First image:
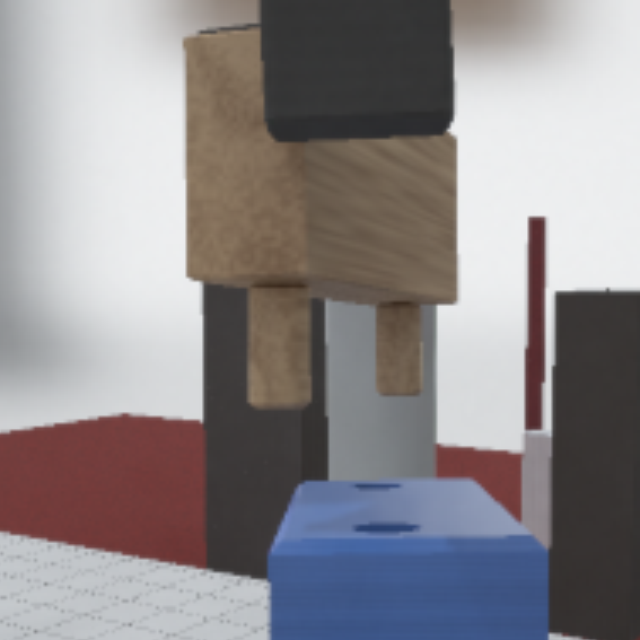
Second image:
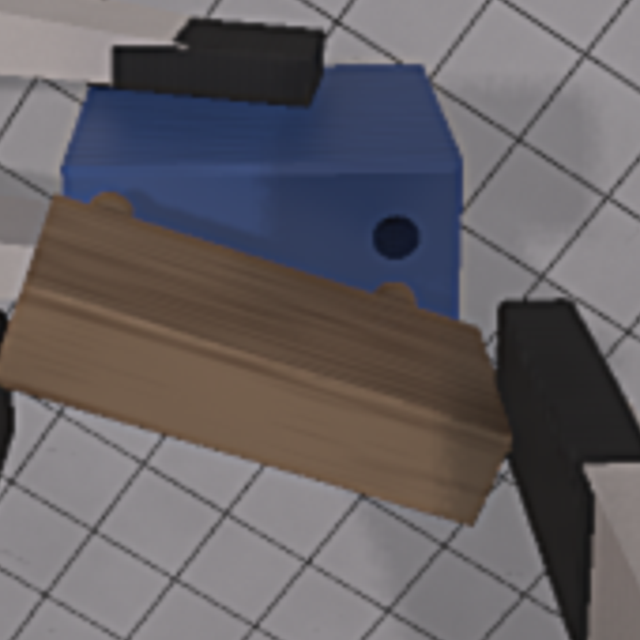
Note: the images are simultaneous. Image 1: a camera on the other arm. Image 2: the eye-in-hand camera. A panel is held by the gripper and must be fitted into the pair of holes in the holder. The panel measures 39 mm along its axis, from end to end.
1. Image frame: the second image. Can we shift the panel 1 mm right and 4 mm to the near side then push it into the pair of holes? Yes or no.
No. That move goes the wrong way. Turn the panel 20° counterclockwise, as seen from its back end. Shift the panel 1 mm right and 4 mm to the far side. Then guide it straight in.
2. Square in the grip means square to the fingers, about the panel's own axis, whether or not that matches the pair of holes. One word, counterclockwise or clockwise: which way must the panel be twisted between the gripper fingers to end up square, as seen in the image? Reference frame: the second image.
counterclockwise
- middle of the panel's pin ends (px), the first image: (348, 400)
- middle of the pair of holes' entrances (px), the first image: (380, 504)
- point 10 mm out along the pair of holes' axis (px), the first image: (379, 425)
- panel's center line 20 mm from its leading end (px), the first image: (346, 242)
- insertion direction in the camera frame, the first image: [0.01, 1.00, 0.02]
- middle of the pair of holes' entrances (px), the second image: (257, 240)
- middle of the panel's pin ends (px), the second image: (253, 256)
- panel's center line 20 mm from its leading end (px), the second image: (254, 328)
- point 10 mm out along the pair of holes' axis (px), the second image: (258, 270)
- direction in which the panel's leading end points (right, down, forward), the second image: [-0.02, -0.27, 0.96]
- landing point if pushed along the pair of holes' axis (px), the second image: (252, 216)
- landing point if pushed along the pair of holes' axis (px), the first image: (349, 505)
